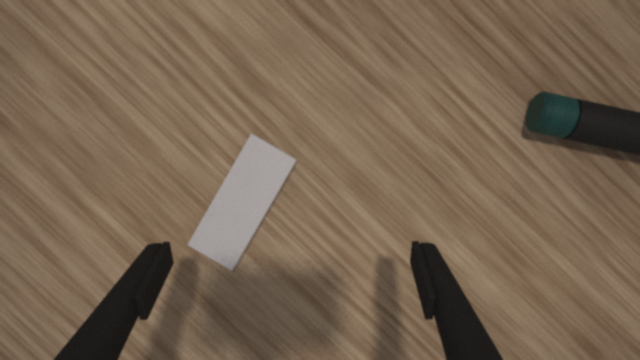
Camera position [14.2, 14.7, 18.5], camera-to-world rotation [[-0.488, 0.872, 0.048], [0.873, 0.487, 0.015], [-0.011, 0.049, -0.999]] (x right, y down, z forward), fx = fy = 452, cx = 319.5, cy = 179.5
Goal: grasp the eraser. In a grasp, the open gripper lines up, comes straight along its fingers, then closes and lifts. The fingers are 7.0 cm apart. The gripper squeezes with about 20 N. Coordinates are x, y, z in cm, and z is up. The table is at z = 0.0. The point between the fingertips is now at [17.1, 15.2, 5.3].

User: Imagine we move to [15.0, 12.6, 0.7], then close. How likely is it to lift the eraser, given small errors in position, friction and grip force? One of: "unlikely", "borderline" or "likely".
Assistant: borderline

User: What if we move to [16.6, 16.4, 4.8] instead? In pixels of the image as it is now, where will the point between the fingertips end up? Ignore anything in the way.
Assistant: [336, 255]

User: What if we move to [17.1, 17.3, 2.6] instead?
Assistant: [349, 265]

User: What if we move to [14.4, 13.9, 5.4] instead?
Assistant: [297, 150]
